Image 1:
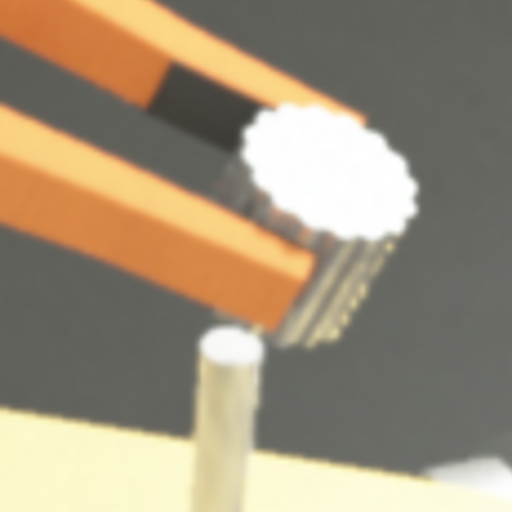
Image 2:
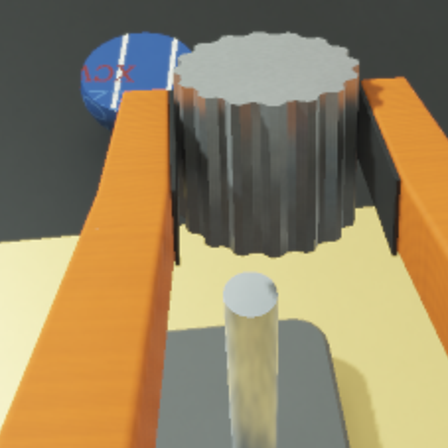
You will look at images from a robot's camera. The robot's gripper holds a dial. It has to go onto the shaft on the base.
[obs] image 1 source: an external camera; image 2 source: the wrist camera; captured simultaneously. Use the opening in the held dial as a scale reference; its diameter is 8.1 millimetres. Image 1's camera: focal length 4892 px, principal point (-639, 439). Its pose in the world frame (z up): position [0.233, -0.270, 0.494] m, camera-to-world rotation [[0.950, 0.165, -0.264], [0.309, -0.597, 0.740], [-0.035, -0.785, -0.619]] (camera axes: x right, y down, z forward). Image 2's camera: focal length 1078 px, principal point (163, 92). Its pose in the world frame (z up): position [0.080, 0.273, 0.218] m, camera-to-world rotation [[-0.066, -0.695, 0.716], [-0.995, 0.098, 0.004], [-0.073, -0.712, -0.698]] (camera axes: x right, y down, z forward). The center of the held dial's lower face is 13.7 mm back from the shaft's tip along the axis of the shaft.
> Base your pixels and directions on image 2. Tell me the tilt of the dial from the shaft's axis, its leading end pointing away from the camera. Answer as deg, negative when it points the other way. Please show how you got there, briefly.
If it were straight, the dial would be seen about 39° from end-on
It's seen about 59° from end-on
Its tail end leans 59 - 39 = 20° away from the camera, so its leading end points towards the camera
Final answer: -20
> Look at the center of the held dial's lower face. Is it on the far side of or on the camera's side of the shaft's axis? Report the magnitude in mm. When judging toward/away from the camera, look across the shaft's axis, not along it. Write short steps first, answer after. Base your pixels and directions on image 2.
Image 2: leading end at (267, 209), shaft at (250, 294)
Image 1: leading end at (264, 282), shaft at (231, 346)
Let g be the gap along the axis, d the offset away from image 2's camera, and s the offset to the right in image 2
s ≈ 2.6 mm
In image 2 it looks 11.3 mm out along the axis: 0.57 g + 0.82 d - 0.01 s = 11.3
In image 1 it looks 8.9 mm out along the axis: 0.8 g - 0.14 d - 0.58 s = 8.9
Solving: g = 13.8 mm, d = 4.3 mm
Final answer: 4.3 mm to the far side
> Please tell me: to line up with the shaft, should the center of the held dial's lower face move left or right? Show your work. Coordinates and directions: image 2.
Leading end at (267, 209), shaft at (250, 294)
Gap along the axis ≈ 13.7 mm
Pushed straight on, it lands at (267, 269)
Its miss has a component of 18.0 px right
Scale that way ≈ 7.03 px/mm
Offset = 18.0 / 7.03 = 2.6 mm
Final answer: left
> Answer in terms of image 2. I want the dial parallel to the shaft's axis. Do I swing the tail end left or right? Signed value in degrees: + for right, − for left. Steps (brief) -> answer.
Leading end at (267, 209)
20 mm back along its center line: (265, 74)
If it were straight, that would be at (266, 105)
The difference has a component of 0.0 px right
At about 8.04 px/mm, that's 0.0 / 8.04 = 0.0 mm
Its tail end leans asin(0.0 / 20) = 0° that way
Final answer: 0
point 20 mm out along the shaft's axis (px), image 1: (242, 226)
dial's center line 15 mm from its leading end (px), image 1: (310, 204)
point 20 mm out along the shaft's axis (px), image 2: (247, 204)
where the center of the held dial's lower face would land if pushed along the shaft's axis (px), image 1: (256, 364)
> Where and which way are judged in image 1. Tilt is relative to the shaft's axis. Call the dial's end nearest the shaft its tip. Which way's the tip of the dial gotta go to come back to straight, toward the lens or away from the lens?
Toward
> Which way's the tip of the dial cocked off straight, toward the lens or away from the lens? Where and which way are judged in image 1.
Away
